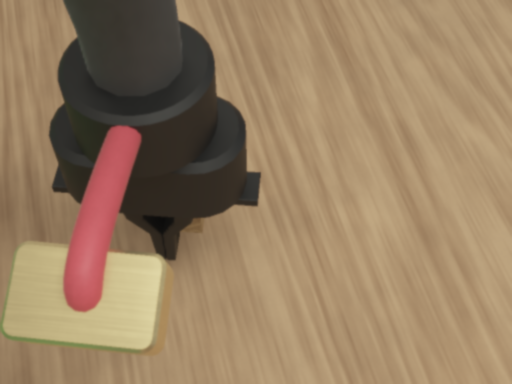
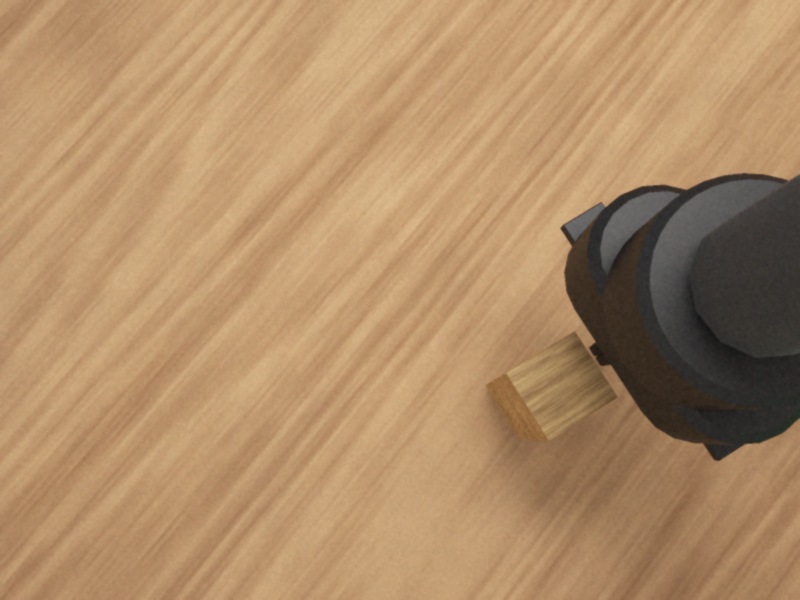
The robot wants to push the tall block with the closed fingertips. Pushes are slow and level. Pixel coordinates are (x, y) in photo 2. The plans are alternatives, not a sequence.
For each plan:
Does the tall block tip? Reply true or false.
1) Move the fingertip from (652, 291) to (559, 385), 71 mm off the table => true
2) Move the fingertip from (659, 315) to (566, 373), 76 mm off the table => true
